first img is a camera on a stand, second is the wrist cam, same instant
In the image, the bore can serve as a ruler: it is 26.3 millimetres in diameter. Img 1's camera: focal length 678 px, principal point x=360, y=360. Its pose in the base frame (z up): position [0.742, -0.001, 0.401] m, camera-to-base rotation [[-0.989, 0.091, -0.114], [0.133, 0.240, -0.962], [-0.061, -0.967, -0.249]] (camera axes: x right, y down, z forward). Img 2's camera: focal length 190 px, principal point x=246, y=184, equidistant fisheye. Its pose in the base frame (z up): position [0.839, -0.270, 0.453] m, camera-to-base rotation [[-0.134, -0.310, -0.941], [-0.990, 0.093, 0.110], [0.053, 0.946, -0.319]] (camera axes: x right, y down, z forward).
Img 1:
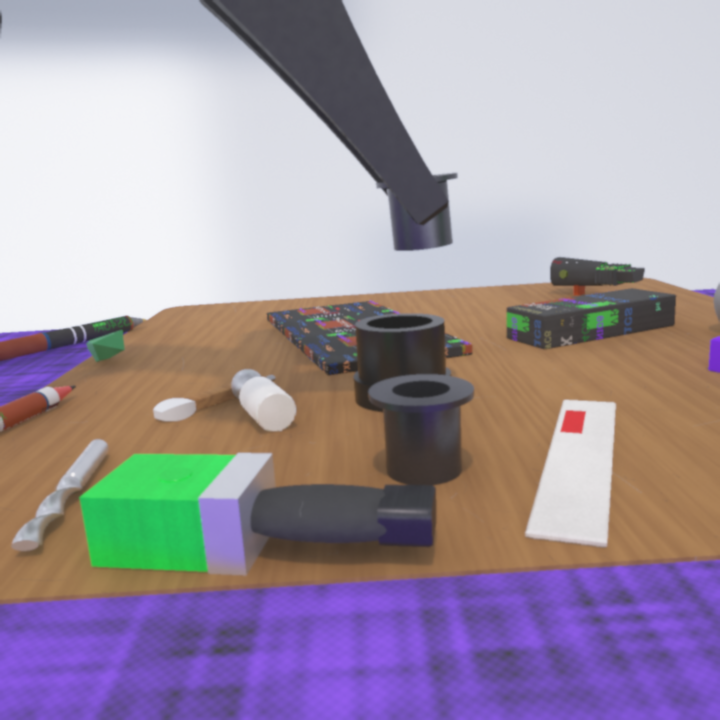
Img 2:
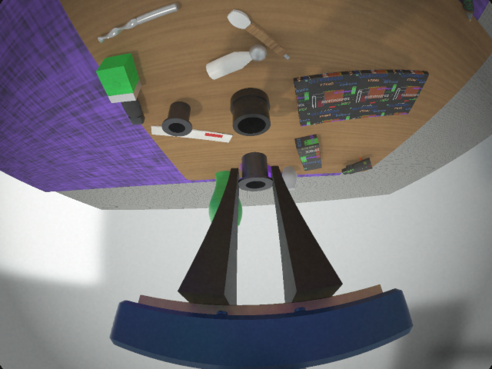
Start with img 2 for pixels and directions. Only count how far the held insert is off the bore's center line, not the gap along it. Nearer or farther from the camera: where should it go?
nearer

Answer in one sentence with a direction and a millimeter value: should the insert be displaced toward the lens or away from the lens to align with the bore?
It should be displaced 10.5 mm toward the lens.

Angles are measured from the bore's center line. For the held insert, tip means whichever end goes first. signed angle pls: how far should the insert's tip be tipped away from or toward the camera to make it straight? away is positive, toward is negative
-4°

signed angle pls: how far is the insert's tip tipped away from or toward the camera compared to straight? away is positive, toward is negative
+4°

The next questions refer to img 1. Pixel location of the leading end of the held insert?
x=423, y=246

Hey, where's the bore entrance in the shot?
x=399, y=321

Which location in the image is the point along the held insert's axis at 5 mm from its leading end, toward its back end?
x=421, y=233

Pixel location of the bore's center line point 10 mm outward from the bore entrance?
x=398, y=296

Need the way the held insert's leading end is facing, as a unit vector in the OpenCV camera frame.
[0.13, 0.95, 0.27]

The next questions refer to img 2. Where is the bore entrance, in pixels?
x=251, y=125

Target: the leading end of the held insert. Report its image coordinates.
x=254, y=158

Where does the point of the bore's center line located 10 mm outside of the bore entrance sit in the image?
x=252, y=134

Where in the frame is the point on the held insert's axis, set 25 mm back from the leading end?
x=255, y=184

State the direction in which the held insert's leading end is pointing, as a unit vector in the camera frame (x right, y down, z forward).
[-0.03, -0.92, 0.38]

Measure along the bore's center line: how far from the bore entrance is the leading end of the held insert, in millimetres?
29.2 mm

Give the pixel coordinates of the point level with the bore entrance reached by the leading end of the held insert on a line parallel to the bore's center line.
x=252, y=132

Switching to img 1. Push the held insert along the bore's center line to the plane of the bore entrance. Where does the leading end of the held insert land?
x=425, y=320

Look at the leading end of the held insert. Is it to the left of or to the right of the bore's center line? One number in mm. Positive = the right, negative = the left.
10.4

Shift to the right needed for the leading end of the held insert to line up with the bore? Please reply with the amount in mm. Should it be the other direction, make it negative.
-10.4
